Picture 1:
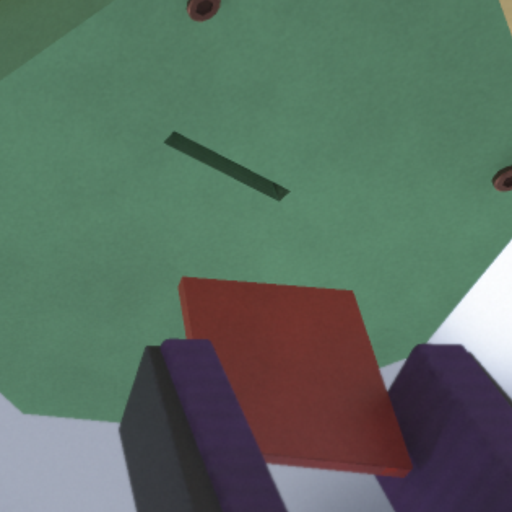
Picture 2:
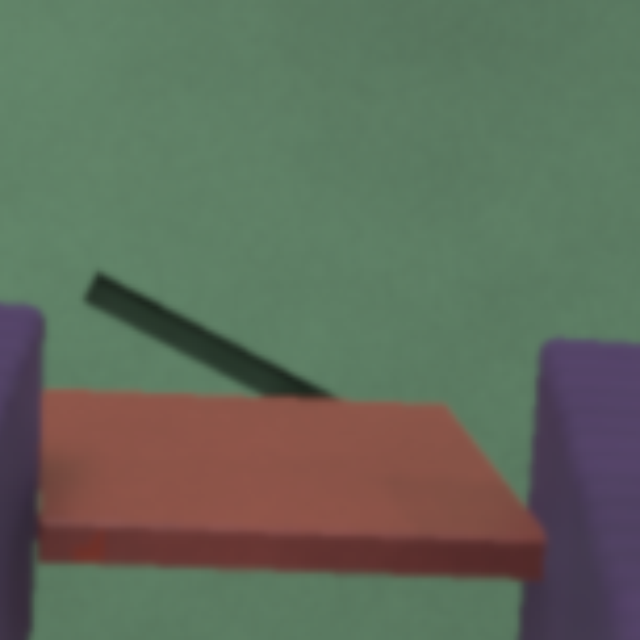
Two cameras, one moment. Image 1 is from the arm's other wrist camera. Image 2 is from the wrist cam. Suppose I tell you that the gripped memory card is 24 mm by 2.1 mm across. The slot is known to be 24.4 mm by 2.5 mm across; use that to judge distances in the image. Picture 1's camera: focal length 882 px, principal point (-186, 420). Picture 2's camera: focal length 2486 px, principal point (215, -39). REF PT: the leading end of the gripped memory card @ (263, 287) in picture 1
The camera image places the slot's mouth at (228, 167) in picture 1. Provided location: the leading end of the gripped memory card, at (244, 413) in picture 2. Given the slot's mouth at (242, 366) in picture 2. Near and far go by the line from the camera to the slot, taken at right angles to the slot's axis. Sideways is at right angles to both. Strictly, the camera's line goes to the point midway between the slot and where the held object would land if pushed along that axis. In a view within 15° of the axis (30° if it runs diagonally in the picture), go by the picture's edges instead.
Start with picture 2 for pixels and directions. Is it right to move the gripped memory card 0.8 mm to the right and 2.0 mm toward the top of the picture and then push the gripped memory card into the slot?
Not yet. That move goes the wrong way. Swing the gripped memory card's tail end 2° to the left, pivoting on its leading end. Twist it 25° clockwise, as seen from its tail end. Shift the gripped memory card 0.8 mm to the right and 2.0 mm toward the bottom of the picture. Then push it straight in.
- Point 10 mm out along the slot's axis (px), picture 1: (240, 205)
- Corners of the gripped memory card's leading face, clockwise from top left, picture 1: (181, 275), (352, 289), (346, 300), (177, 285)
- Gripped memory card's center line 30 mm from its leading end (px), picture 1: (304, 450)
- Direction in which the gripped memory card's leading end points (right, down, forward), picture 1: [0.14, -0.78, 0.61]
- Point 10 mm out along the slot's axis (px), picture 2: (247, 393)
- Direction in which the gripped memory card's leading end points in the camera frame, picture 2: [-0.06, -0.02, 1.00]
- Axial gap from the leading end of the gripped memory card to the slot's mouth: 26.4 mm
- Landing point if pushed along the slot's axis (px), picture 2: (231, 337)
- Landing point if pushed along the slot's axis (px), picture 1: (229, 177)

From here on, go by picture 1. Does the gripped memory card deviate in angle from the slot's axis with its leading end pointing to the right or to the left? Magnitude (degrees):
Right, 2°
